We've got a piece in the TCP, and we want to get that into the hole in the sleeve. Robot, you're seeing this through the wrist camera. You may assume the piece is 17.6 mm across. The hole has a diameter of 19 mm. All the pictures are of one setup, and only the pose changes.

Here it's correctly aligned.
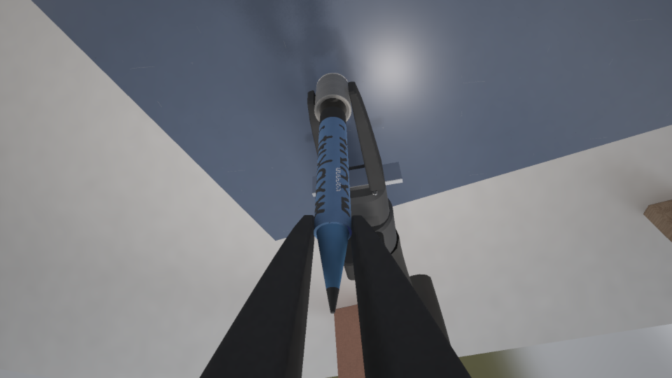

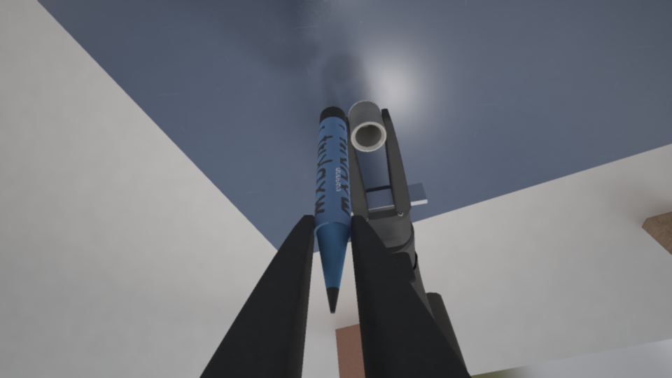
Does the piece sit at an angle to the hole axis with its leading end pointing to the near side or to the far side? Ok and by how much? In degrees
3° to the near side

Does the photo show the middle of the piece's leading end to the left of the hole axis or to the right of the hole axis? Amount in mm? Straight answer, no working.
23.0 mm left

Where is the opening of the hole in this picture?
[368, 137]

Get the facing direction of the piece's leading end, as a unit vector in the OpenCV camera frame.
[0.01, -0.73, 0.68]

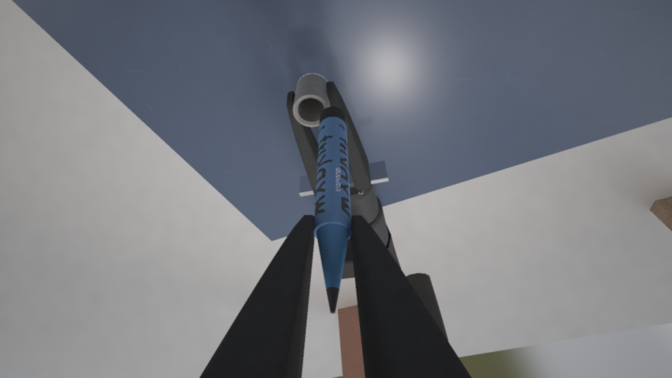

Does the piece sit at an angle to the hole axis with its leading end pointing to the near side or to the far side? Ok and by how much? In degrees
0°

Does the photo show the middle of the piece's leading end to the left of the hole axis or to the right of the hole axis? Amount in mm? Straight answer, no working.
15.1 mm right

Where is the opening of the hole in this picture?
[311, 111]

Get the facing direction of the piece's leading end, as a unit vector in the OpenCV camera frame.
[0.01, -0.73, 0.68]

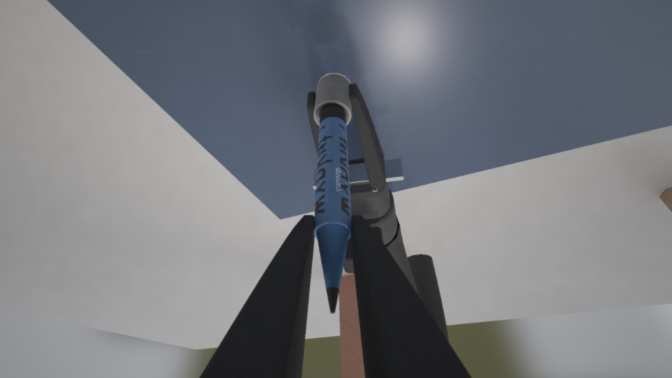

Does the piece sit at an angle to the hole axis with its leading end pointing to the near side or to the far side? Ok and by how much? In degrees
6° to the far side

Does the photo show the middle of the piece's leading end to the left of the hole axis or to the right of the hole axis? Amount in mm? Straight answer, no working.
0.5 mm right

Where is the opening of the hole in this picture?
[332, 116]

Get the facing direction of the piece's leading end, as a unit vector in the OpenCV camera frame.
[0.01, -0.73, 0.68]

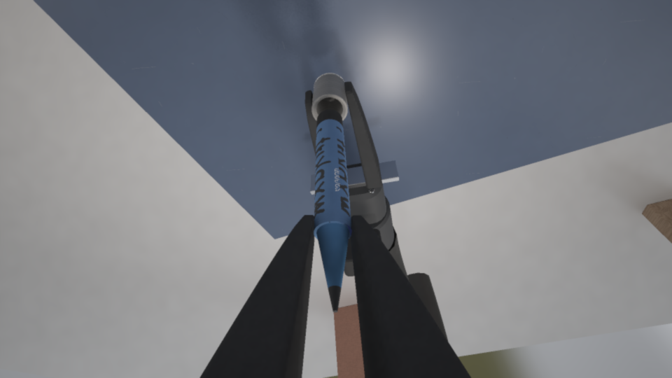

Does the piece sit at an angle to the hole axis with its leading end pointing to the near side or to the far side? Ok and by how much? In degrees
1° to the far side

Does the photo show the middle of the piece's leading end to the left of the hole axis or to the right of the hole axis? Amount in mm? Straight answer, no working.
0.0 mm

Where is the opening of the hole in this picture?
[329, 111]

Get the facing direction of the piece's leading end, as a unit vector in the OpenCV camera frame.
[-0.01, -0.72, 0.70]
